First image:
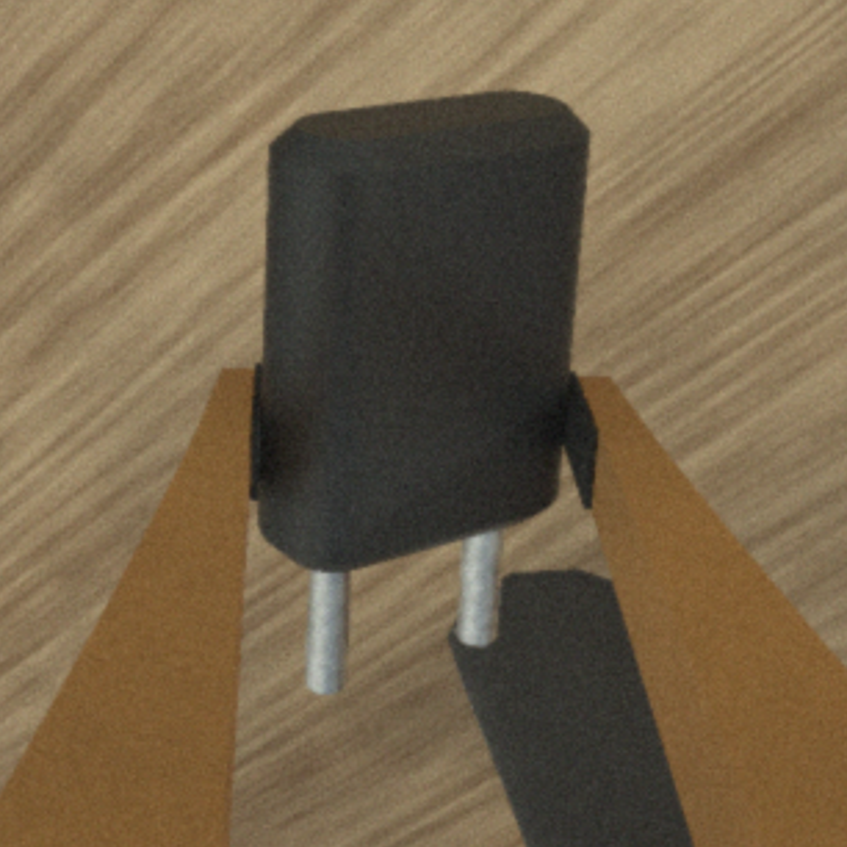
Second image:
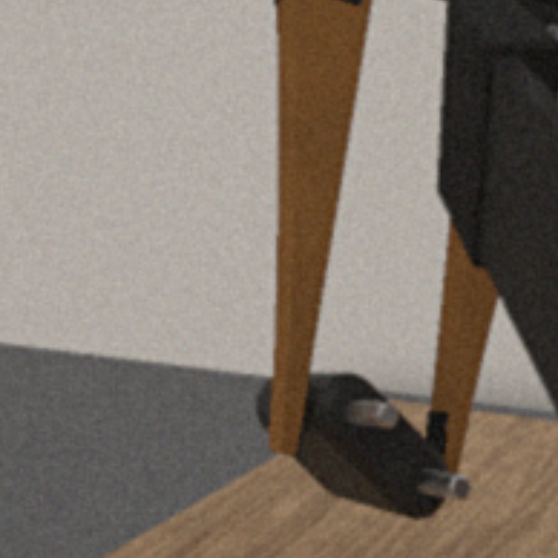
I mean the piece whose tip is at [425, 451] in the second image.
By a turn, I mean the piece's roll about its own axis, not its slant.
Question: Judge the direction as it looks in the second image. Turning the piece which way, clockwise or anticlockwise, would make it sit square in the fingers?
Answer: Anticlockwise

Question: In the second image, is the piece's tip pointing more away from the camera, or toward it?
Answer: Toward
